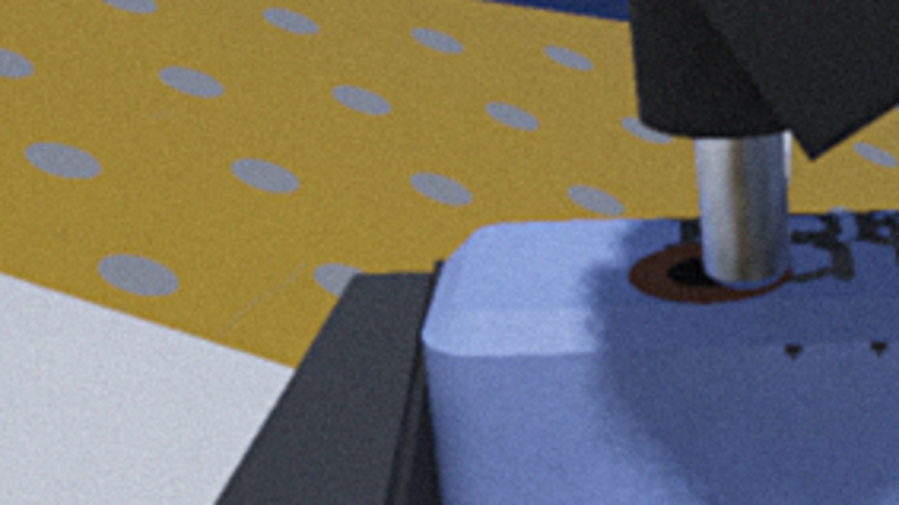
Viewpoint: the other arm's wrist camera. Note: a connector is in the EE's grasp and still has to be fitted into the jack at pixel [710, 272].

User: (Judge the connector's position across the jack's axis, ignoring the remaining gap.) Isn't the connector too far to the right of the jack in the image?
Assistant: Yes

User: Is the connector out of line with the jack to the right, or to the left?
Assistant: right

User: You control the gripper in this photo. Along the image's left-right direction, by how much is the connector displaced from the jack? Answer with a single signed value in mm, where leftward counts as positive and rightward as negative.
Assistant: -2.5 mm

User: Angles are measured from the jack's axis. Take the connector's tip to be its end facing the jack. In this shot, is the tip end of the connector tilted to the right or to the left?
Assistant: It's tilted to the right.

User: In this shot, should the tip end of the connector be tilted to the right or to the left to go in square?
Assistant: It should be tilted to the left.

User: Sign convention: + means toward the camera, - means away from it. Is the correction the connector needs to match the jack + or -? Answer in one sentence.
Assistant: The correction is -.
